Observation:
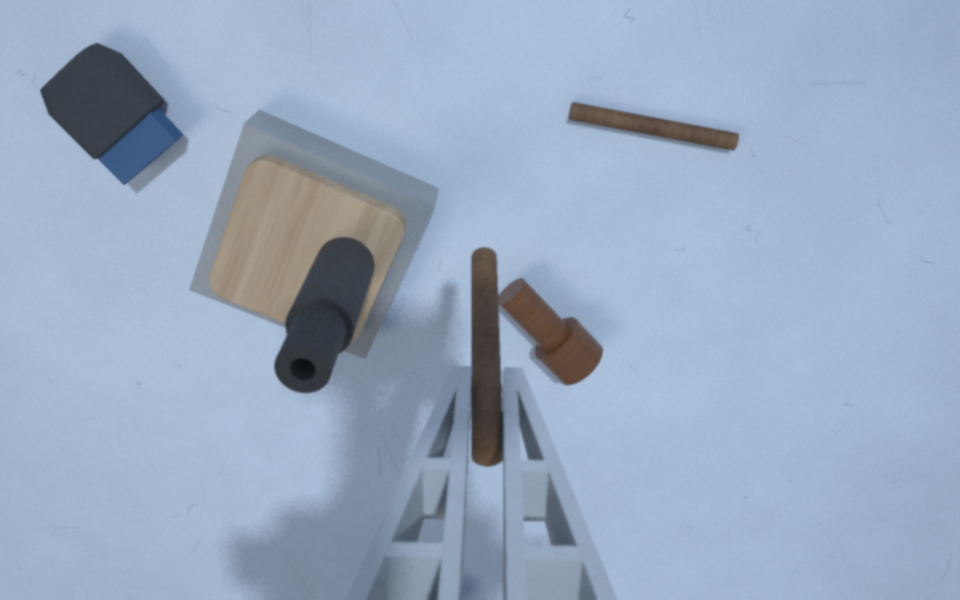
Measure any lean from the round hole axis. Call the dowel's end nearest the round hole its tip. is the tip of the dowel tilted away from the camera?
no
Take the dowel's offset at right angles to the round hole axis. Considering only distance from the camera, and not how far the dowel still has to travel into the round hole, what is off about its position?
It is too close to the camera
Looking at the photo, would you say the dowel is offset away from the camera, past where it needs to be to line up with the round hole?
No
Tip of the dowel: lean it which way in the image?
Right
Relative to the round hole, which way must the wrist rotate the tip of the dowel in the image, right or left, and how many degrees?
Right, 5.7 degrees
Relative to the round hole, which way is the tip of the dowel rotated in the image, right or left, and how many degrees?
Left, 5.7 degrees
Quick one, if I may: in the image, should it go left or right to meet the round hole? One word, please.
left
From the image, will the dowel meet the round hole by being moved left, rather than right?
Yes
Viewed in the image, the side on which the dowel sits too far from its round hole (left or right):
Right
